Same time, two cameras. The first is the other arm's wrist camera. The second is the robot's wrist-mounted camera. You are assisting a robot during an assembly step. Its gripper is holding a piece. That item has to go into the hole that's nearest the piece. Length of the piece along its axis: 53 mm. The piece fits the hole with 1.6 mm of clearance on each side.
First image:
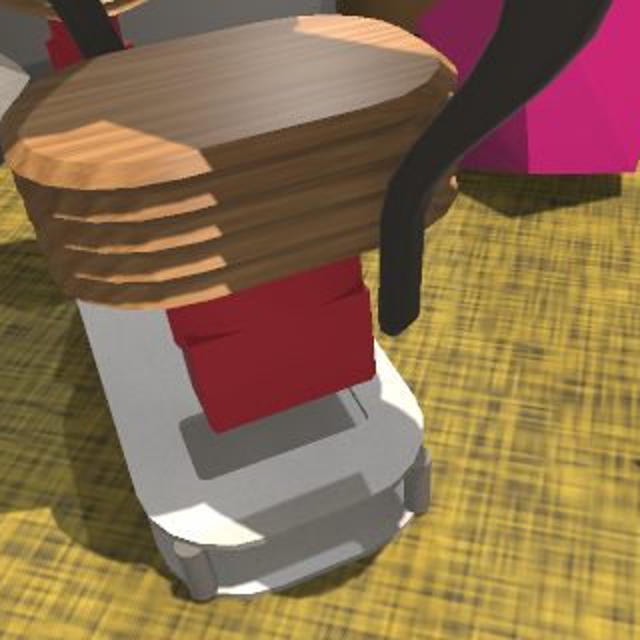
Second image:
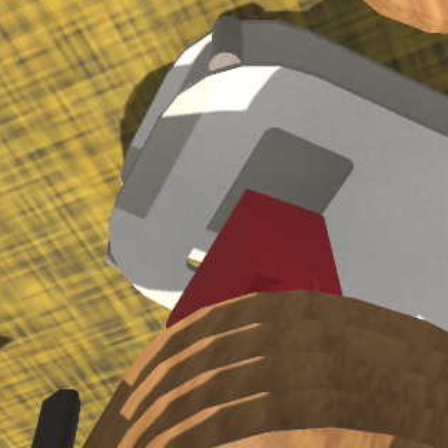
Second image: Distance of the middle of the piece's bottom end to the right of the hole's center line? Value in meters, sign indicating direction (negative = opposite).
-0.0040
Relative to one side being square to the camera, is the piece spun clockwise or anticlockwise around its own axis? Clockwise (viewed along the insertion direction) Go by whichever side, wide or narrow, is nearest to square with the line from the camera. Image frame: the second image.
Clockwise
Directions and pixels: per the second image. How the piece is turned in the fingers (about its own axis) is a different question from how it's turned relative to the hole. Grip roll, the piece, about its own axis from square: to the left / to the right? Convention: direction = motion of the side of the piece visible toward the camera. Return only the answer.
Right
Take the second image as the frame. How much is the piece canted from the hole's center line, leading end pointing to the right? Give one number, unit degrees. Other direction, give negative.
-4
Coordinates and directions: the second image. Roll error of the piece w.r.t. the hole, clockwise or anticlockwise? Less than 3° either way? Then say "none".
none
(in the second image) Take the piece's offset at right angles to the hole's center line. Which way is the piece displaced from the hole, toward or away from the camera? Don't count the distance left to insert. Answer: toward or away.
away
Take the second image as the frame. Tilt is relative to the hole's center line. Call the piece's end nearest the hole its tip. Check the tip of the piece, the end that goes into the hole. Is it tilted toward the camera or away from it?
Toward the camera
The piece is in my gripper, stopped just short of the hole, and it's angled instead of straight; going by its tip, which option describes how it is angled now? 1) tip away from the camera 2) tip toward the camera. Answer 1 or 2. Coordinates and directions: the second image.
2
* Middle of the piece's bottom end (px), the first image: (285, 385)
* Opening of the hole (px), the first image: (273, 421)
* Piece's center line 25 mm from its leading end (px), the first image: (262, 260)
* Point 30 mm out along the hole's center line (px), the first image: (250, 293)
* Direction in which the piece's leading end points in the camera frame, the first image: [0.07, 0.76, 0.65]
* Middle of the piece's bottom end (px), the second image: (241, 265)
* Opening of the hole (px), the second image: (266, 216)
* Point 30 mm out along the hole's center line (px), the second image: (270, 355)
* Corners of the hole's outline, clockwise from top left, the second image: (269, 123), (357, 162), (264, 298), (181, 267)
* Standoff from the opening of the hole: 0.0114 m
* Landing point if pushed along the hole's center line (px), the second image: (242, 220)
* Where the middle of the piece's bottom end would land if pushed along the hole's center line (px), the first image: (291, 428)
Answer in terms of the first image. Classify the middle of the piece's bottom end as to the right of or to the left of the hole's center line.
Right
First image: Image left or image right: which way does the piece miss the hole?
Image right
